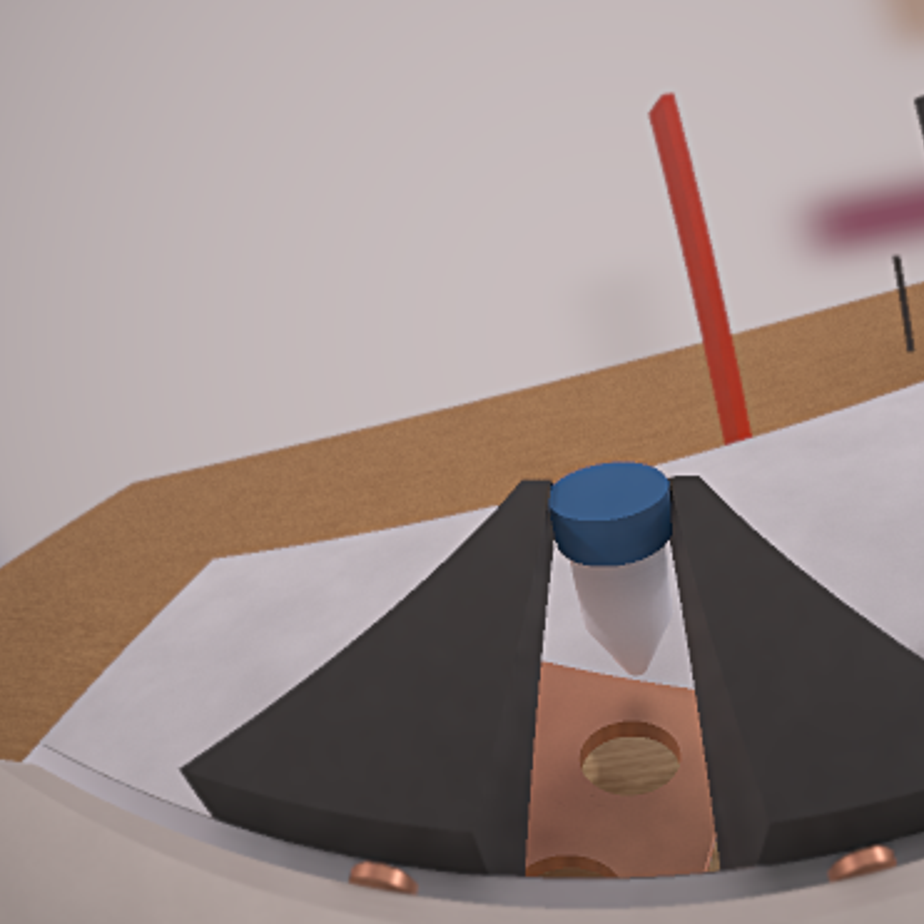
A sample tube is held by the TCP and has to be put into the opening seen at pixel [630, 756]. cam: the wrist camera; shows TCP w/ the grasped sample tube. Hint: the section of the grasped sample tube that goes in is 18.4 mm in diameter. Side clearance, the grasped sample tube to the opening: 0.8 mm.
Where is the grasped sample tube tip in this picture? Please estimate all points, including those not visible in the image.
(637, 668)
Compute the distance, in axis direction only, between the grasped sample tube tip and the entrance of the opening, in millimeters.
6.4 mm
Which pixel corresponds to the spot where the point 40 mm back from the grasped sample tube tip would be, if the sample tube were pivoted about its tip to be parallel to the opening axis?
(631, 514)
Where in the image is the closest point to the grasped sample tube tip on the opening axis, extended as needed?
(629, 737)
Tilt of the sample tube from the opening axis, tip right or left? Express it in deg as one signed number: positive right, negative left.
+5
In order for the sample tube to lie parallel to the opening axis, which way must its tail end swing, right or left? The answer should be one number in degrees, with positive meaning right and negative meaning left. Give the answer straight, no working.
+5
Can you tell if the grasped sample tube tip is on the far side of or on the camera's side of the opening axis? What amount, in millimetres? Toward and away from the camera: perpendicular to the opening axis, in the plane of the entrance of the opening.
Far side, 20.1 mm
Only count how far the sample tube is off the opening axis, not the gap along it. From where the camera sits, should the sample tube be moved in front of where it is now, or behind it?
in front
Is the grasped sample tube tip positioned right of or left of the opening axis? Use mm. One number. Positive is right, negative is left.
+2.1
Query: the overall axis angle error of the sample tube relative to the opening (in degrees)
5°
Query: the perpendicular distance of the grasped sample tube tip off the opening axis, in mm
20.2 mm
